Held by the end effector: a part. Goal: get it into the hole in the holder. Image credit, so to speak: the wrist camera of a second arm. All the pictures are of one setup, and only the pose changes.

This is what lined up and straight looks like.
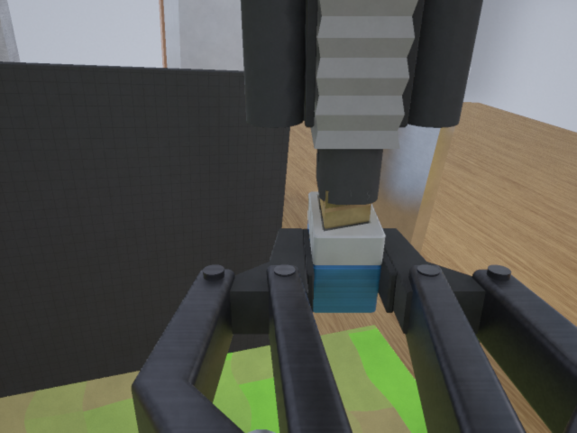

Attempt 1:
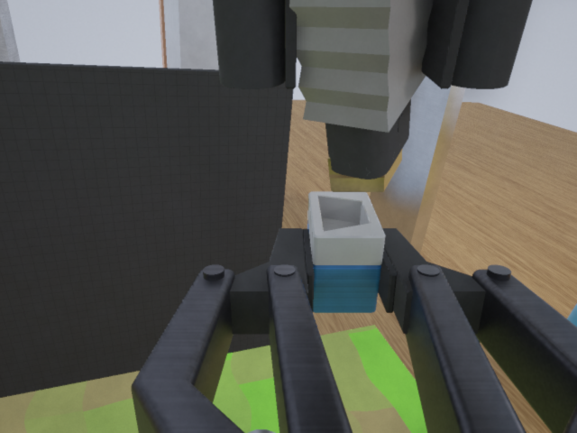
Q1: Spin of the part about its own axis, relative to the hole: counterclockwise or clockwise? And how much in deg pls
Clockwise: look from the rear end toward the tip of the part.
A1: 31.2° clockwise
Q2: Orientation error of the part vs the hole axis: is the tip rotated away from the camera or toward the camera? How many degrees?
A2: 16.9° away
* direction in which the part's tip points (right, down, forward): [0.15, 0.72, 0.67]

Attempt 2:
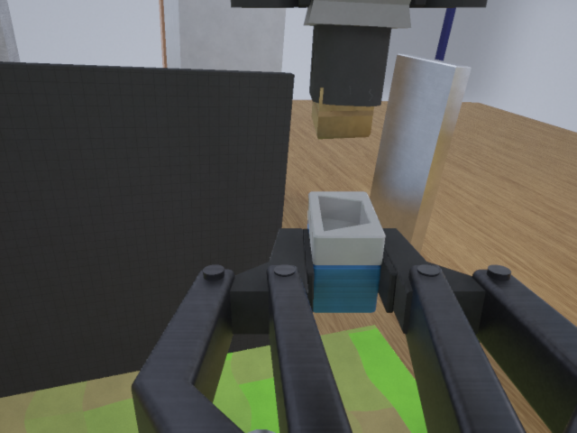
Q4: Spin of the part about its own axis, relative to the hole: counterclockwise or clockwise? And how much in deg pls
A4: 0.0°
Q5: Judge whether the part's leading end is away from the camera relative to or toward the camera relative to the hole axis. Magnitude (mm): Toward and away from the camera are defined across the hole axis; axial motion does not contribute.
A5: 5.4 mm toward
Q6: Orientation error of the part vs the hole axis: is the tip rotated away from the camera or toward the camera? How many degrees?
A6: 3.0° toward
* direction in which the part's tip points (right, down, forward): [-0.04, 0.91, 0.42]

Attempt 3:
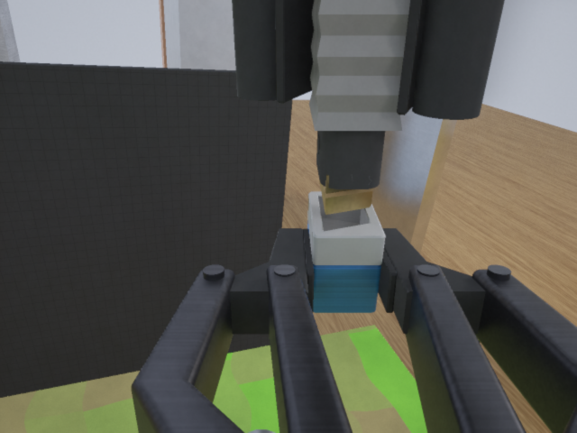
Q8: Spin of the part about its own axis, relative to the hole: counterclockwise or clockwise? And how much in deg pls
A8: 0.0°
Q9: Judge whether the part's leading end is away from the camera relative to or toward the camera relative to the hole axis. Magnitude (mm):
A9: 0.0 mm
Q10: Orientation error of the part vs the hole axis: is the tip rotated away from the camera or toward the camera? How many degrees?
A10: 0.0°
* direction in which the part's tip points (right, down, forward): [0.00, 0.89, 0.46]

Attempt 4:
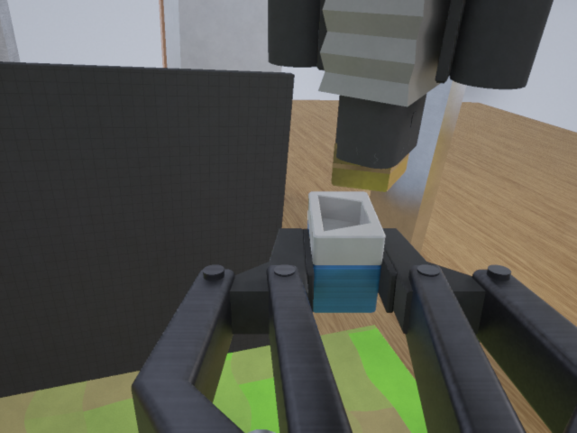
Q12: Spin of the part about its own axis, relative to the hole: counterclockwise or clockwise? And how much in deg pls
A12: 32.8° clockwise
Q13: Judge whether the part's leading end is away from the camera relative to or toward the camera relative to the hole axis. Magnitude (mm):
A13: 4.5 mm toward
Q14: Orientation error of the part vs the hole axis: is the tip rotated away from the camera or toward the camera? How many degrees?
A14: 3.6° away
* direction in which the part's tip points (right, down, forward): [-0.02, 0.85, 0.52]

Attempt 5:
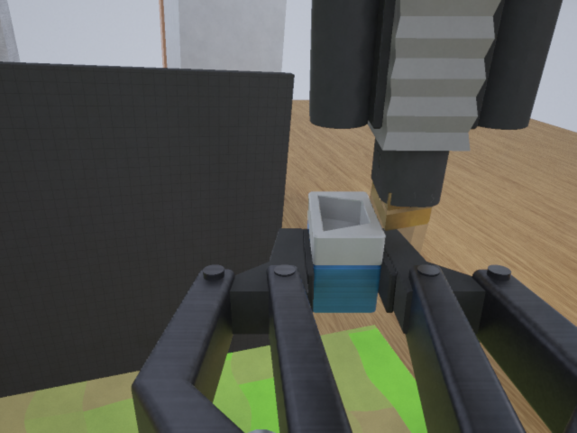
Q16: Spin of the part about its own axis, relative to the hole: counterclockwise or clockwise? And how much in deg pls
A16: 1.5° clockwise
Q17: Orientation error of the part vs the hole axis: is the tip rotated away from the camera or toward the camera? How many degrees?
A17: 0.0°
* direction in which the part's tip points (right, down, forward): [0.00, 0.89, 0.46]

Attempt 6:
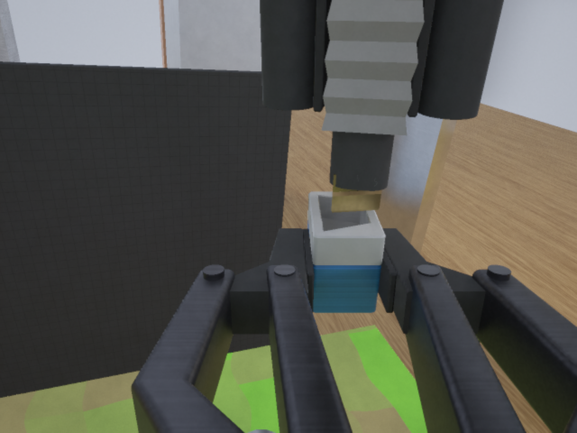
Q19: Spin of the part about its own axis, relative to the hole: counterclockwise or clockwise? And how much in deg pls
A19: 10.3° clockwise
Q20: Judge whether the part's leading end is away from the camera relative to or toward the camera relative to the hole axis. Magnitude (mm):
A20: 2.7 mm away
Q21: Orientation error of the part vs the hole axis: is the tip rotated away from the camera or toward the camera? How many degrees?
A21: 0.6° toward
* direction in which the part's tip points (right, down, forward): [-0.01, 0.89, 0.45]

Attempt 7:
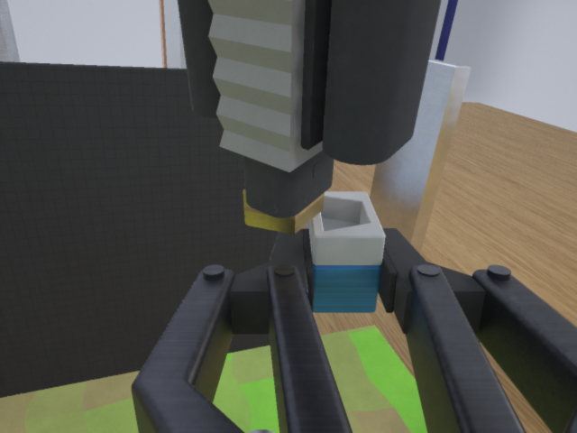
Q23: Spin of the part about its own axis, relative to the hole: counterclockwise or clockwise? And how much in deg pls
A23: 35.9° clockwise
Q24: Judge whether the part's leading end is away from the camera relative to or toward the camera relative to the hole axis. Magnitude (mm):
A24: 6.3 mm toward
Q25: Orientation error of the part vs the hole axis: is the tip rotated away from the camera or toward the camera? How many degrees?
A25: 8.6° away
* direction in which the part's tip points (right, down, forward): [-0.01, 0.81, 0.59]
